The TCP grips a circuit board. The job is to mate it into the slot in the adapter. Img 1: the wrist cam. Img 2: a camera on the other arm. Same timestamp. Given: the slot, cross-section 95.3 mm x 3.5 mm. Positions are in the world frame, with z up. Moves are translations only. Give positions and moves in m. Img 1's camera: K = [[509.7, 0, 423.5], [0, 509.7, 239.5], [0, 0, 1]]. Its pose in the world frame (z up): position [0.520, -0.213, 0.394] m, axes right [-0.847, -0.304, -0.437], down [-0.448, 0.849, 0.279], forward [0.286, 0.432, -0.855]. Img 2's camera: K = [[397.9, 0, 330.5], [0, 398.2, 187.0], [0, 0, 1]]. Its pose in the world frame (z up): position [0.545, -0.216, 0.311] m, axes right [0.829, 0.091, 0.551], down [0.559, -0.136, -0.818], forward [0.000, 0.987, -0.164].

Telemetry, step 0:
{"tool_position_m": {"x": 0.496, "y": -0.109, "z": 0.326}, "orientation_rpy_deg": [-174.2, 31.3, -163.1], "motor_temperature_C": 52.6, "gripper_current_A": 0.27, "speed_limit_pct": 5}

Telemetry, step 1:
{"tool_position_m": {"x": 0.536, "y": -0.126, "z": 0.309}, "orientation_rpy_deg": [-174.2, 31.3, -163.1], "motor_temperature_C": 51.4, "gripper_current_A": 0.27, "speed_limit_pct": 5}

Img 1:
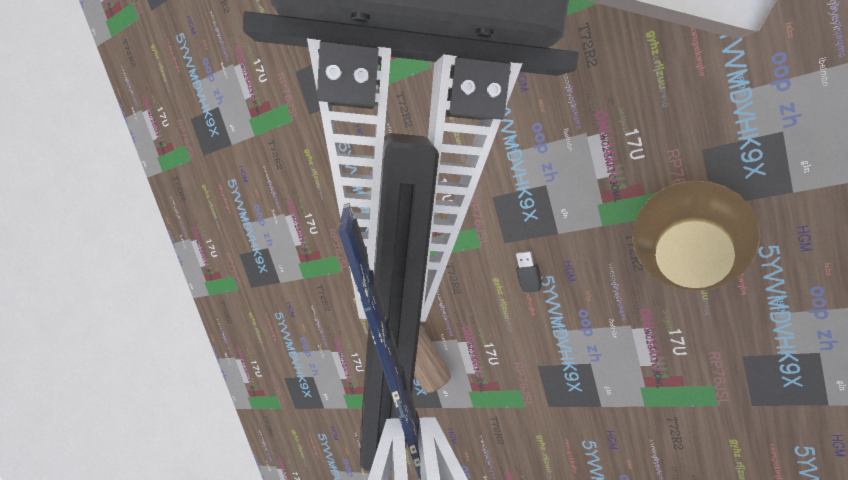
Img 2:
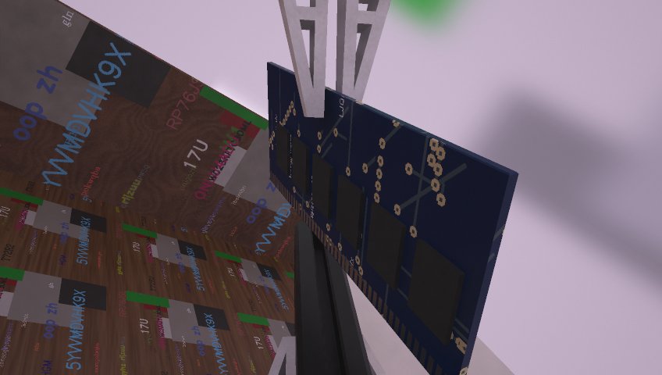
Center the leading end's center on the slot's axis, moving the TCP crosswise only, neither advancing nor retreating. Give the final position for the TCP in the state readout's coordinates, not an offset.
{"x": 0.536, "y": -0.126, "z": 0.309}

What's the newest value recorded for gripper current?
0.27 A
